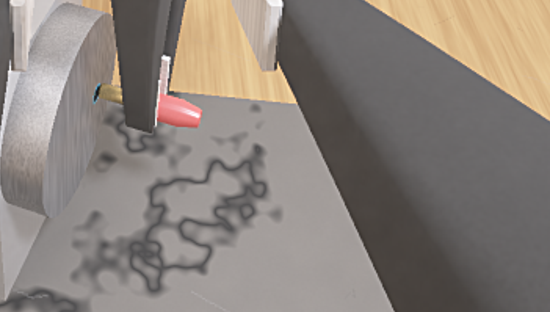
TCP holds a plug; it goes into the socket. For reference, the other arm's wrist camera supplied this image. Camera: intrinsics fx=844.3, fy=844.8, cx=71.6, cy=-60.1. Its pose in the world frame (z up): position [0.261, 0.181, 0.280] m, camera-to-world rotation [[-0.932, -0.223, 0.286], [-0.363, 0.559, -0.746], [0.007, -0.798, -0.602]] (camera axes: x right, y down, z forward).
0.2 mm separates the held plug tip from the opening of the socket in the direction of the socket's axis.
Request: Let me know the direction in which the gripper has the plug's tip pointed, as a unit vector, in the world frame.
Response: [1.00, 0.00, 0.00]
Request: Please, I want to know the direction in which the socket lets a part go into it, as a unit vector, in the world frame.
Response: [1.00, 0.00, 0.00]
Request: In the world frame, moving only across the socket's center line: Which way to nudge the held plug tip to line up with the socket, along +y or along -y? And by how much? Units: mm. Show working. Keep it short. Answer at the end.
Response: Move down in the image ≈ 1.5 mm, along [0.00, 0.75, -0.66]
Move farther from the camera ≈ -2.0 mm, along [0.00, -0.66, -0.75]
y: 1.5 × 0.75 + -2.0 × -0.66 = 2.4 mm
So: +y, 2.4 mm
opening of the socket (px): [96, 93]
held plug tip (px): [99, 89]
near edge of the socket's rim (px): [94, 93]
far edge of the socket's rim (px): [98, 94]
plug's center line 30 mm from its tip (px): [182, 113]
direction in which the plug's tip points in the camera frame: [-0.93, -0.22, 0.29]
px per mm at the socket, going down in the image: 2.9
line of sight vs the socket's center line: 78 deg
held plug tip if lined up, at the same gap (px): [97, 93]
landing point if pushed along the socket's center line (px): [98, 89]
